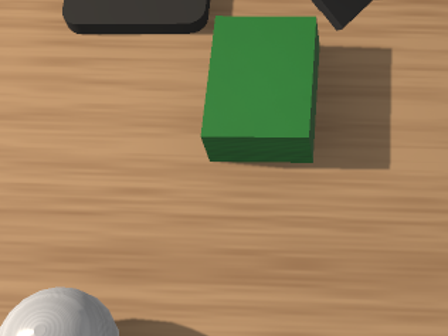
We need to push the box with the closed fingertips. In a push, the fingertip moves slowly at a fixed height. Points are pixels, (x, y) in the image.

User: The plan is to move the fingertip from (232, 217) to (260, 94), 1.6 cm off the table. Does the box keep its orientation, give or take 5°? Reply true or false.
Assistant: true
